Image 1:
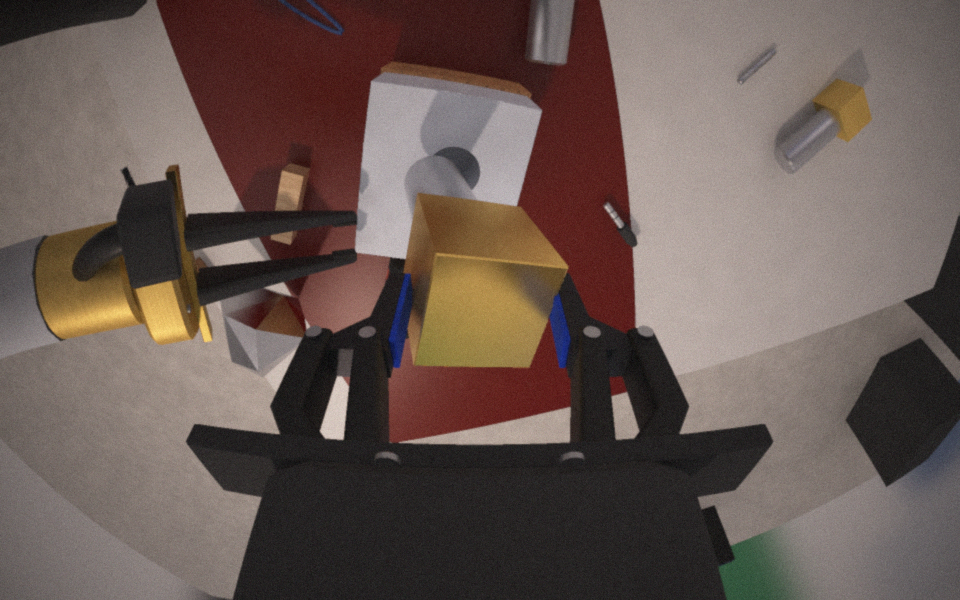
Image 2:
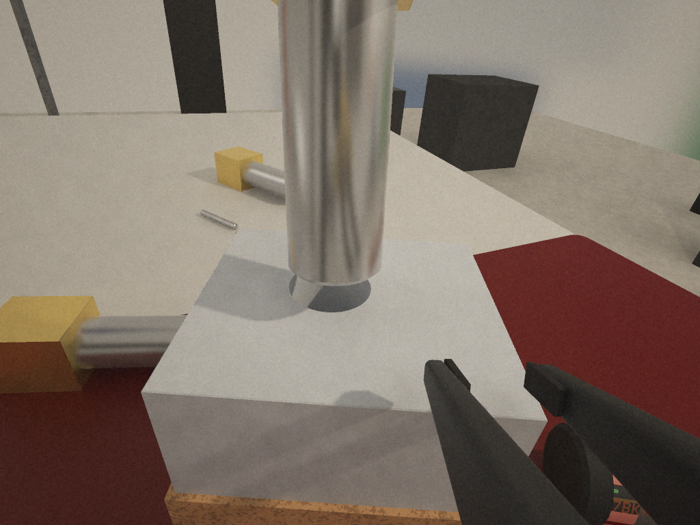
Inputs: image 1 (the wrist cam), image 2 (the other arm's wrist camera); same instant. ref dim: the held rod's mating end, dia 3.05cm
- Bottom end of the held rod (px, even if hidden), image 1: (432, 181)
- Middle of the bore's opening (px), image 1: (453, 172)
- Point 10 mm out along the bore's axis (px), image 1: (453, 178)
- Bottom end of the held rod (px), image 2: (335, 268)
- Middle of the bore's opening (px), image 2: (330, 285)
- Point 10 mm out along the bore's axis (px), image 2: (331, 263)
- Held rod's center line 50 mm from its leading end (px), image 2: (336, 104)
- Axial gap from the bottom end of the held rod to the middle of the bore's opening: 15.4 mm
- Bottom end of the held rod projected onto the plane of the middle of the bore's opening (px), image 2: (333, 304)
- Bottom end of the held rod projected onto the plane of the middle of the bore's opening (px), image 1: (433, 172)
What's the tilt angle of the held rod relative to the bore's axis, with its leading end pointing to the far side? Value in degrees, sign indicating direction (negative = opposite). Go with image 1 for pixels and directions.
1
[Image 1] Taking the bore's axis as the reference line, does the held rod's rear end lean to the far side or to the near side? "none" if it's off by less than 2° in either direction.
none
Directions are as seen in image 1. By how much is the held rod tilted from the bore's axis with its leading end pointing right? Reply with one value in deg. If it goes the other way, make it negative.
-10
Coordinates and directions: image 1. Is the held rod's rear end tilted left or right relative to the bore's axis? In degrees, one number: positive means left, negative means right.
-10
